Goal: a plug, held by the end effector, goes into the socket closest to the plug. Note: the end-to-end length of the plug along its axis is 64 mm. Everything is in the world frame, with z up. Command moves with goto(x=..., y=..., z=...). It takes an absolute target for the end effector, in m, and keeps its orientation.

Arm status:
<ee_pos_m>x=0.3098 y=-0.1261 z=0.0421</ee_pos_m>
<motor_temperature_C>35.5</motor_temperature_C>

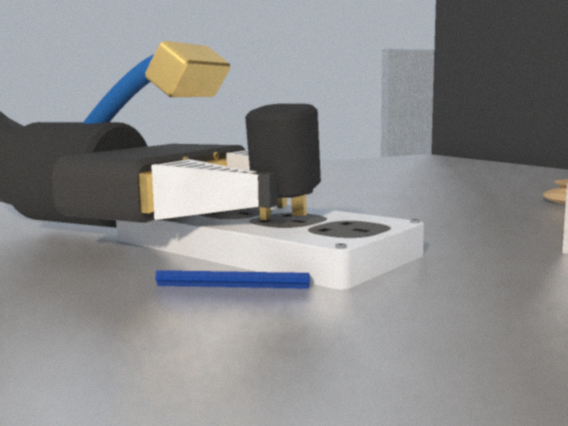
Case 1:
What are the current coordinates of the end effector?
x=0.3098 y=-0.1261 z=0.0421
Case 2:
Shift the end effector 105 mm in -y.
goto(x=0.3098, y=-0.2311, z=0.0421)
